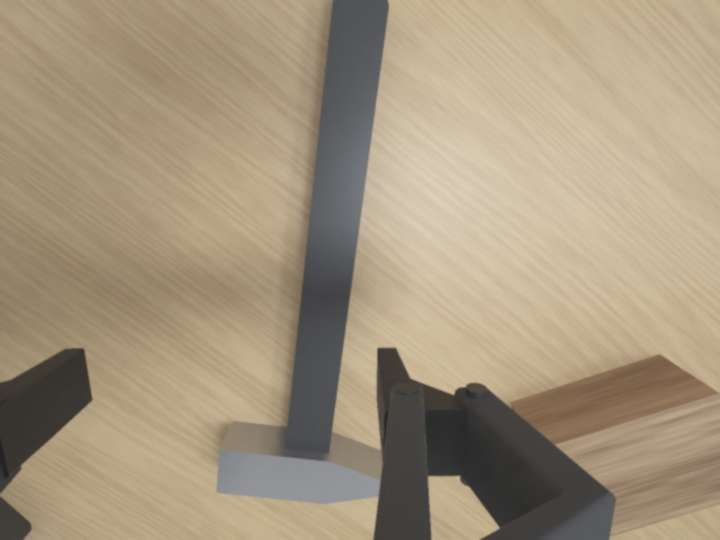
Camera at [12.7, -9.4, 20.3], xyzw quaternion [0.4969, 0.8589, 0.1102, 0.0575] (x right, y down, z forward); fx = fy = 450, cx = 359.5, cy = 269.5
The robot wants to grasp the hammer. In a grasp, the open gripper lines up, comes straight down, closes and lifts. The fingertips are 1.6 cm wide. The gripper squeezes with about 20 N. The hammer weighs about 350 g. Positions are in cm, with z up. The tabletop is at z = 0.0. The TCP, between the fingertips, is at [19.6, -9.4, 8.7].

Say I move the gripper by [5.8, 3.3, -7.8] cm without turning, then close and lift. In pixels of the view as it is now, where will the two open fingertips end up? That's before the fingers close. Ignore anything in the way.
[199, 424] and [366, 423]

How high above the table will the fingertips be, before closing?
0.9 cm

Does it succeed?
Yes
